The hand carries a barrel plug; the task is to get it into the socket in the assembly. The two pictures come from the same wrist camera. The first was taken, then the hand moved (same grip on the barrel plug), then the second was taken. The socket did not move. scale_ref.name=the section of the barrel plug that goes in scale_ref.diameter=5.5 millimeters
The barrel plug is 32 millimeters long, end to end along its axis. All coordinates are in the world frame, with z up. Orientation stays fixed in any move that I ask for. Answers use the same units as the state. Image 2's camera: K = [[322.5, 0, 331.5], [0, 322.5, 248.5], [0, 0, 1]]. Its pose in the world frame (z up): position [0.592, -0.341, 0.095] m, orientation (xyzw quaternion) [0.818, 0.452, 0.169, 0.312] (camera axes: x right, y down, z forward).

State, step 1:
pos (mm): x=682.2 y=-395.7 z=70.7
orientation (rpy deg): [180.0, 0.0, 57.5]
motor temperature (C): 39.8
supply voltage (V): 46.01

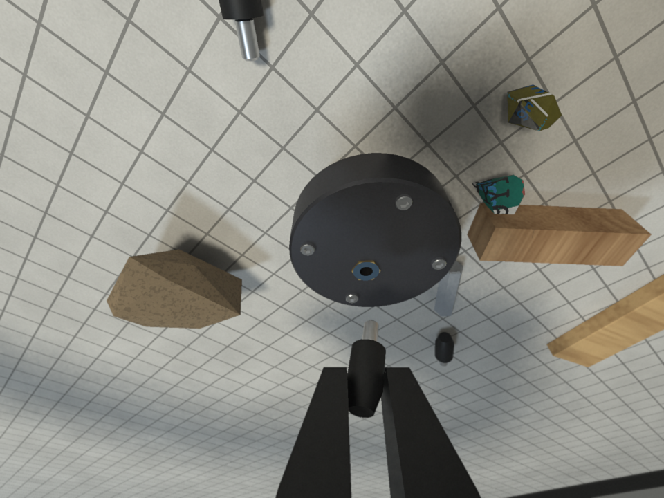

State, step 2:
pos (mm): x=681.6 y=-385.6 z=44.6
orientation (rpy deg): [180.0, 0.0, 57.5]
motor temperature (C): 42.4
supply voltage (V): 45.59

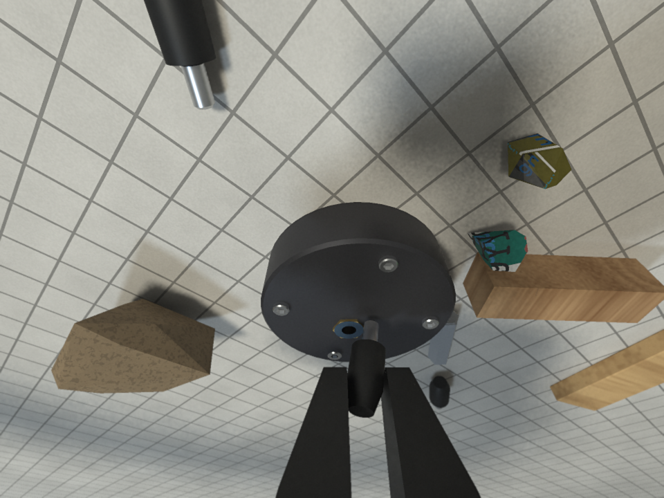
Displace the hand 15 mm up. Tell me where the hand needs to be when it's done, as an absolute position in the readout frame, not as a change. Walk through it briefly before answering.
Now at x=681.6 y=-385.6 z=44.6
Move by x=0.0 y=0.0 z=15.0
x: 681.6 + 0.0 = 681.6
y: -385.6 + 0.0 = -385.6
z: 44.6 + 15.0 = 59.6
Answer: x=681.6 y=-385.6 z=59.6
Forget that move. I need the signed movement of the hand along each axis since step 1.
x=-0.6 y=10.1 z=-26.1
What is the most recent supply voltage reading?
45.59 V
